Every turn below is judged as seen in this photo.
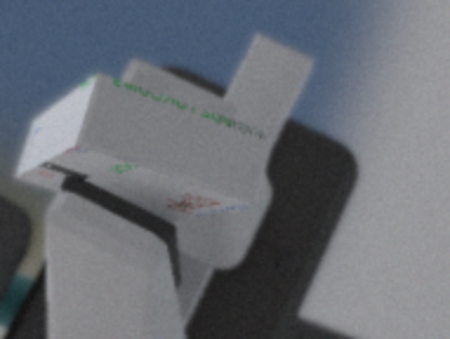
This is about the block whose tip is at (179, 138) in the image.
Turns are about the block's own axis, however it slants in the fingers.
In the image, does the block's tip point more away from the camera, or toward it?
Toward

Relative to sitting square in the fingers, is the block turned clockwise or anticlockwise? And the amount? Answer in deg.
12° anticlockwise
